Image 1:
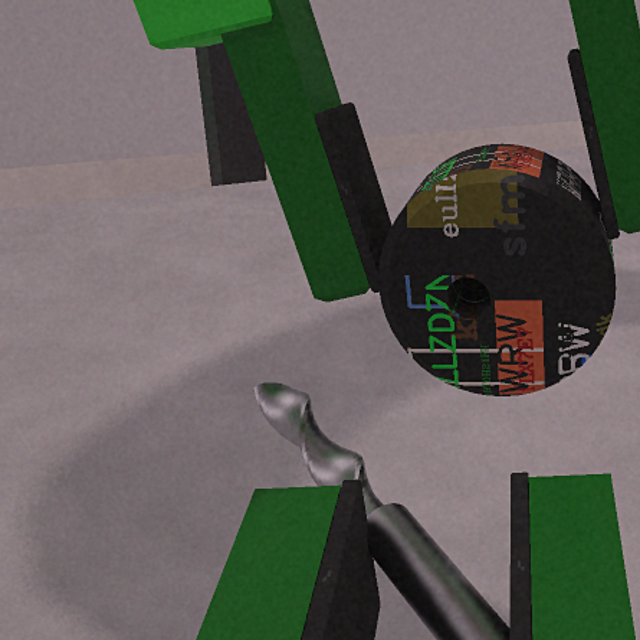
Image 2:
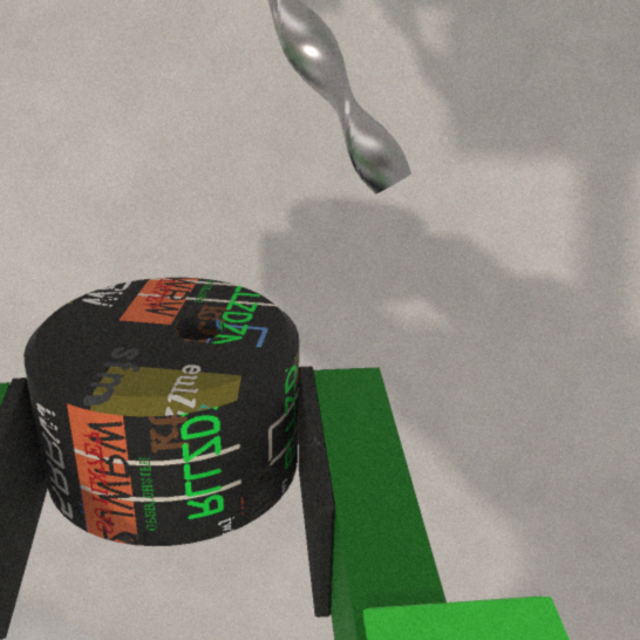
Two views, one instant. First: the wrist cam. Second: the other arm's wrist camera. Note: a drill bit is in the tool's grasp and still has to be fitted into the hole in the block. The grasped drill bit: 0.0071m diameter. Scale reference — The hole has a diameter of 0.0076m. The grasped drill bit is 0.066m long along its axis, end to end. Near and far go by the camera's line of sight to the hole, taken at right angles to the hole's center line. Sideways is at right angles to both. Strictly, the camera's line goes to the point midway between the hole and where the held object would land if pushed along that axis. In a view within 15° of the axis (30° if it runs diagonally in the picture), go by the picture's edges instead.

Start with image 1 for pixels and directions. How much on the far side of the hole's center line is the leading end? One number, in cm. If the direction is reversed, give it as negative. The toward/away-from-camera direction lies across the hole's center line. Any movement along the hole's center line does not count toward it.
2.04
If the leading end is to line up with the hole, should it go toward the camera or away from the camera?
toward
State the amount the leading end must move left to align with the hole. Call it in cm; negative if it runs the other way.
-1.99
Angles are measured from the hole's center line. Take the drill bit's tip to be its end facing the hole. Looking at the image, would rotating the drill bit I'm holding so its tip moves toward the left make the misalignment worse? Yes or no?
Yes
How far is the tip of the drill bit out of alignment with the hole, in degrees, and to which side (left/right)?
36 degrees, left
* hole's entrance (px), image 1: (467, 298)
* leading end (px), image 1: (275, 392)
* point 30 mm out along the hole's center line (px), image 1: (445, 366)
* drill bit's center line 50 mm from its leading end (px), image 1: (434, 586)
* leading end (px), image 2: (393, 184)
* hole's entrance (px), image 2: (199, 327)
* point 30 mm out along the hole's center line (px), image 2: (187, 128)
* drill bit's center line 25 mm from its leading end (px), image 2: (297, 26)
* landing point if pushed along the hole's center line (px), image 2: (383, 319)
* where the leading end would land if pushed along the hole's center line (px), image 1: (311, 340)
